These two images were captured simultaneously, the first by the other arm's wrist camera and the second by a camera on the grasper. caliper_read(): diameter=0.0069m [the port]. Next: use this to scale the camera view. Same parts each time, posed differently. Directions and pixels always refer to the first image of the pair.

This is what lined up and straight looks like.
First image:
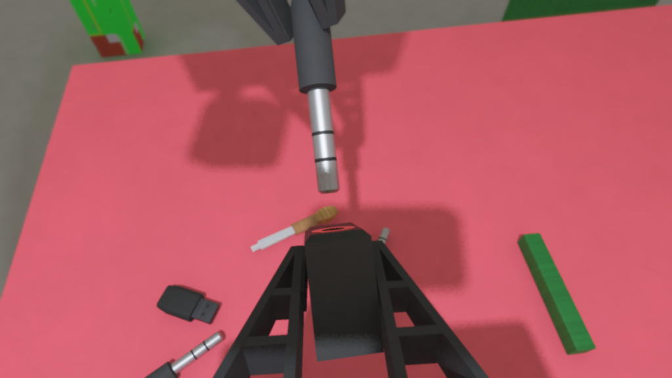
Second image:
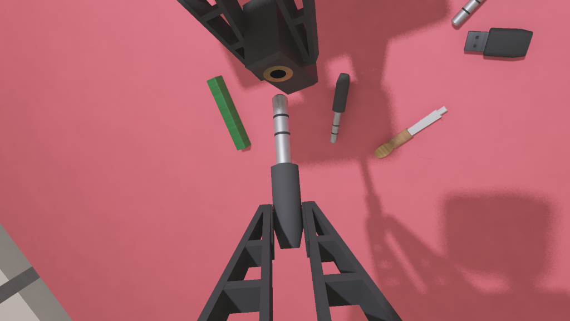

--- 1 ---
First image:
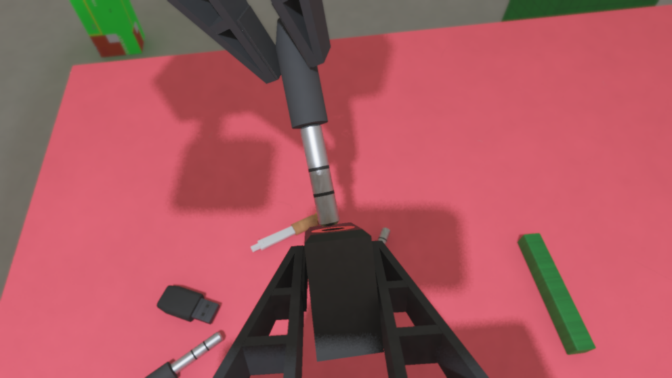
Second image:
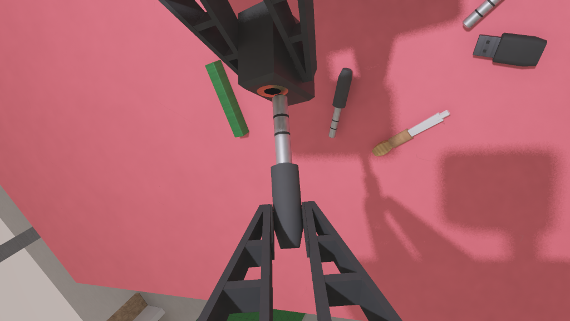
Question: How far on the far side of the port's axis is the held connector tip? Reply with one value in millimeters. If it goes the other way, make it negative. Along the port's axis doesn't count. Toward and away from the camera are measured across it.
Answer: 4.2

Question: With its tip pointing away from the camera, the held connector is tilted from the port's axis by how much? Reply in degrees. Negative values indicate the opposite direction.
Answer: 4
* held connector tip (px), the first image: (330, 224)

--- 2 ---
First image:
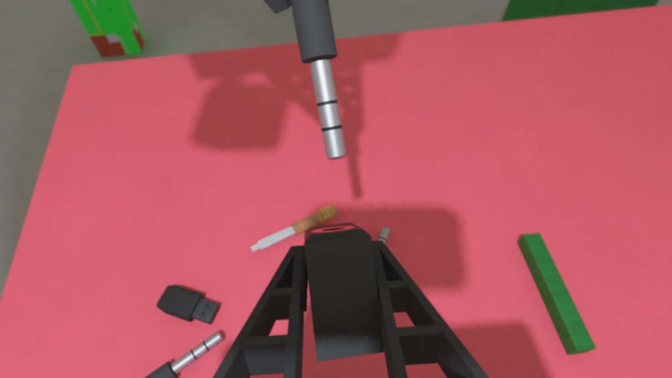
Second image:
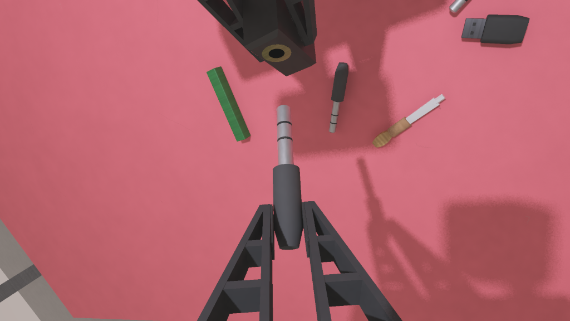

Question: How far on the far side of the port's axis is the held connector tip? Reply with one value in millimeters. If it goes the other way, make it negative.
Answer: 9.0

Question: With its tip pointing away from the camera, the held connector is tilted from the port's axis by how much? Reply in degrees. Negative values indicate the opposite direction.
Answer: 10
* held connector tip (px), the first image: (337, 158)

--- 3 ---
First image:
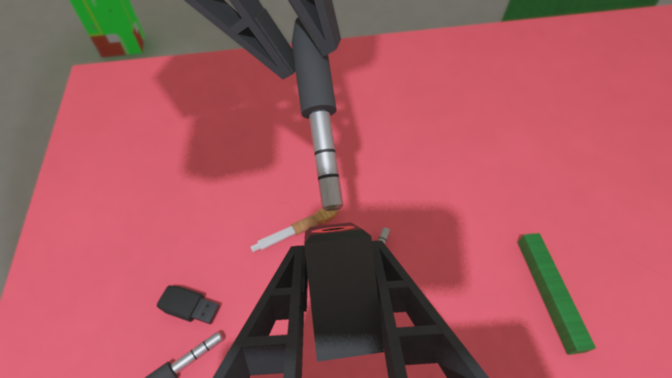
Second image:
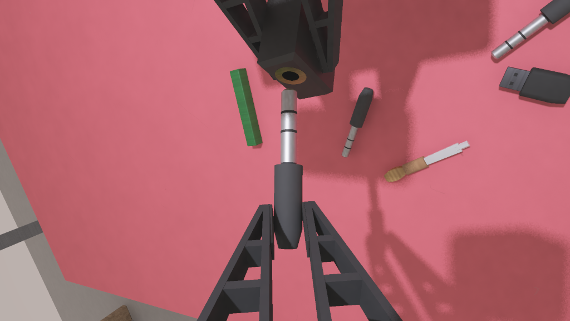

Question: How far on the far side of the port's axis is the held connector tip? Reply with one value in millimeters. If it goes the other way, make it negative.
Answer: 1.4

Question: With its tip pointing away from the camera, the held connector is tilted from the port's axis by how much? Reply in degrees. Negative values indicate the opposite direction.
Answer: -9
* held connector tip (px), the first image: (333, 209)

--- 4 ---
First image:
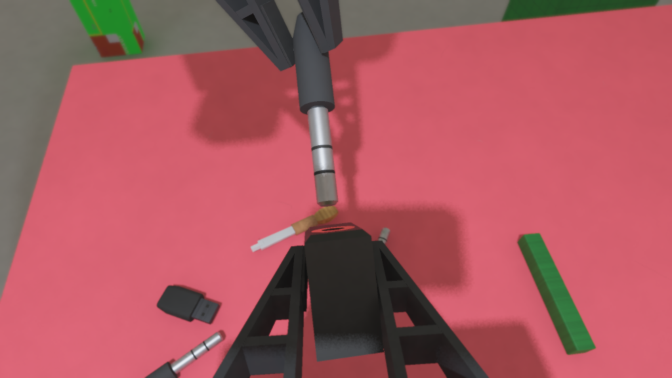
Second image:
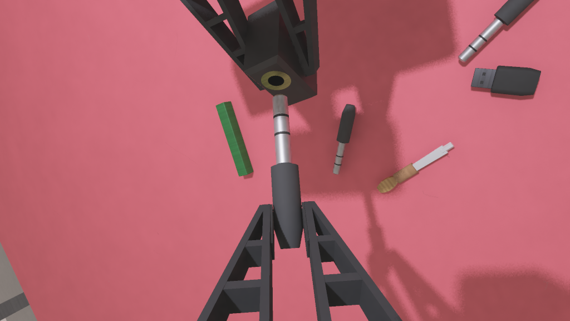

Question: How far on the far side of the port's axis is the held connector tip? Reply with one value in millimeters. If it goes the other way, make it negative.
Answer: 2.0

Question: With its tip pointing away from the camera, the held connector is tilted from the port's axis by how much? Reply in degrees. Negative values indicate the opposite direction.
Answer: -9
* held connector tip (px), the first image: (328, 205)

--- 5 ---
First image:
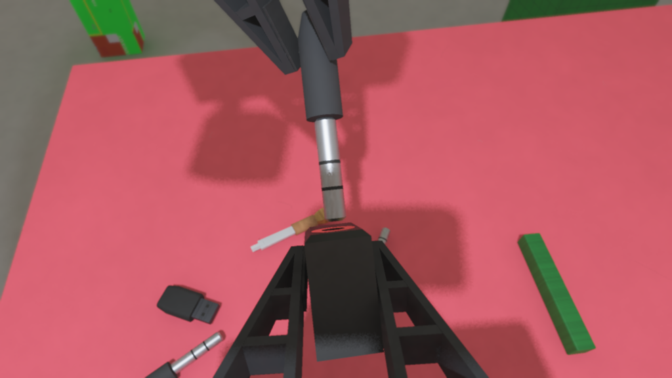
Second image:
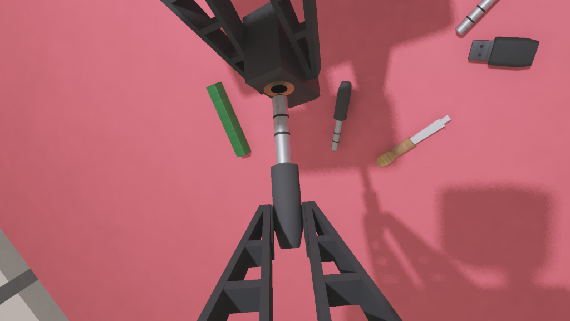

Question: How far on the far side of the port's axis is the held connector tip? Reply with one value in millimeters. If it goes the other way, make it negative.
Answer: 1.8

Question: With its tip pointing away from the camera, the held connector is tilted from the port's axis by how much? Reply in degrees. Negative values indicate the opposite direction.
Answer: 0
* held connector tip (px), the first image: (335, 220)
